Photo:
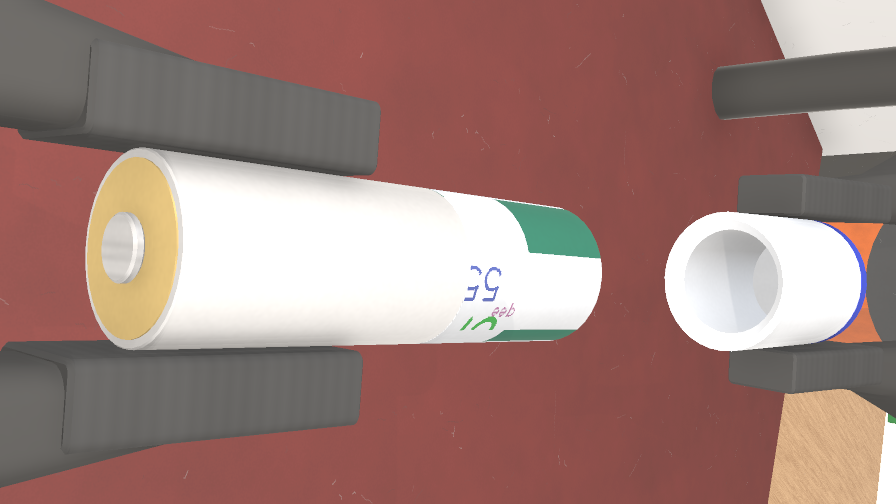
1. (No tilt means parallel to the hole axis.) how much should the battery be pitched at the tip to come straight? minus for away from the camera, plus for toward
+3°
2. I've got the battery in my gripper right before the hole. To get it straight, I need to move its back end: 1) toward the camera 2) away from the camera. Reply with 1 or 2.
2
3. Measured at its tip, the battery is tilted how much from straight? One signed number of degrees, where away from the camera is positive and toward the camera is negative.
+3°
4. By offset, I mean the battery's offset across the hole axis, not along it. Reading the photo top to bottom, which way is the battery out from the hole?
Toward the top
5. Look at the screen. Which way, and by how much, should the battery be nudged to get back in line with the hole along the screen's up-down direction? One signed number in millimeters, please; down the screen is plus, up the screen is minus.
+1 mm
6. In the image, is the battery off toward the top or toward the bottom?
Top
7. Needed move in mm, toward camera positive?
-5 mm
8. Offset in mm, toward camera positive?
5 mm
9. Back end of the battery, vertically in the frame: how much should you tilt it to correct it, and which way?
2°, down
